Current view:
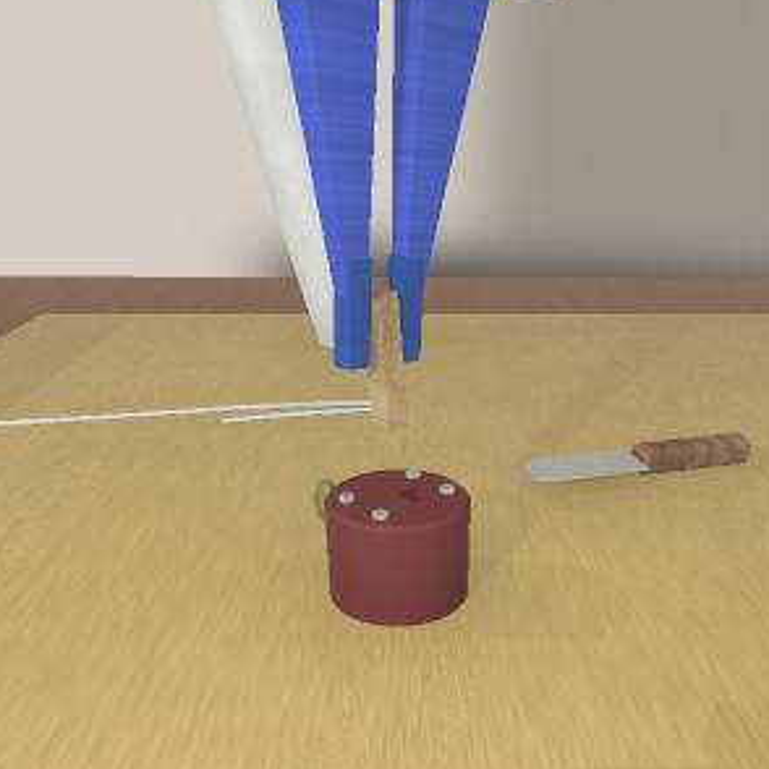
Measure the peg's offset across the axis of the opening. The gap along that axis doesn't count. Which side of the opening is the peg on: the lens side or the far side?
the lens side

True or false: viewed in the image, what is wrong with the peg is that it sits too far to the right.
False

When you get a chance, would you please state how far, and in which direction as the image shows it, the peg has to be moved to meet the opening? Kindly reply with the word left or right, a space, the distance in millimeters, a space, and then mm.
right 8.1 mm

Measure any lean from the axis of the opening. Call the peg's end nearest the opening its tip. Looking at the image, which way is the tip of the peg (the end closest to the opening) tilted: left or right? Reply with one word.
right
